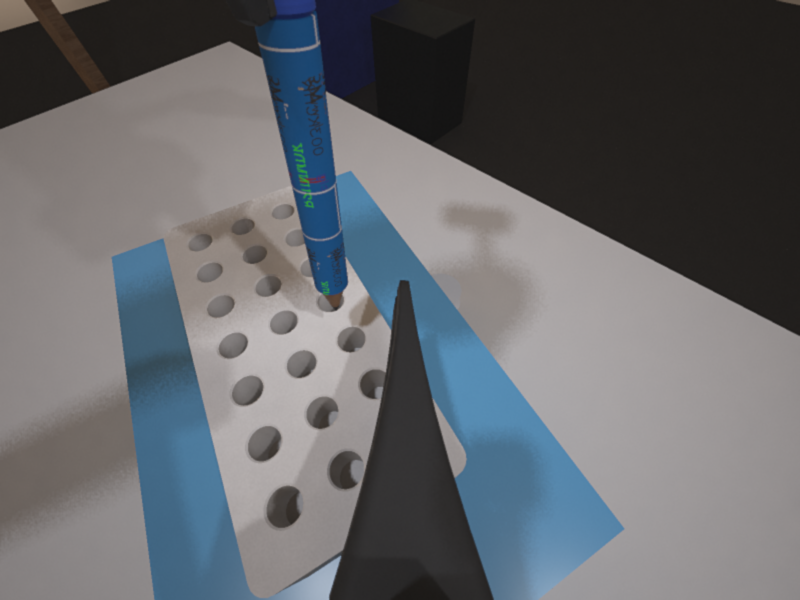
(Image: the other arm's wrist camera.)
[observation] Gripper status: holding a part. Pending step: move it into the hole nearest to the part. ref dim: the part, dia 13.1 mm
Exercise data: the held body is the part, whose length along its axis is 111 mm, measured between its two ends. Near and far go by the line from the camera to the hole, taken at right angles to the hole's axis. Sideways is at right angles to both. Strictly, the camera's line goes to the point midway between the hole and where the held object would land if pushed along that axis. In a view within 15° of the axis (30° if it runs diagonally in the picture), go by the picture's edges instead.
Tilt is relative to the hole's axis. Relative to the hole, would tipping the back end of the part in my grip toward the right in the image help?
No

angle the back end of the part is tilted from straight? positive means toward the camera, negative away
-5°

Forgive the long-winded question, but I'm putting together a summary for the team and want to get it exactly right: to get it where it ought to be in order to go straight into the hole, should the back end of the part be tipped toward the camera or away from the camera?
Toward

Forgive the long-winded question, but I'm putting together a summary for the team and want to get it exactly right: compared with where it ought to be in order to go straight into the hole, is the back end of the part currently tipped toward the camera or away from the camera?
Away

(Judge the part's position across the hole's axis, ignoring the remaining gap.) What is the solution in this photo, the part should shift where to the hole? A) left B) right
B

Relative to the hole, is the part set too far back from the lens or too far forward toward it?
Too far back from the lens, 4.8 mm.
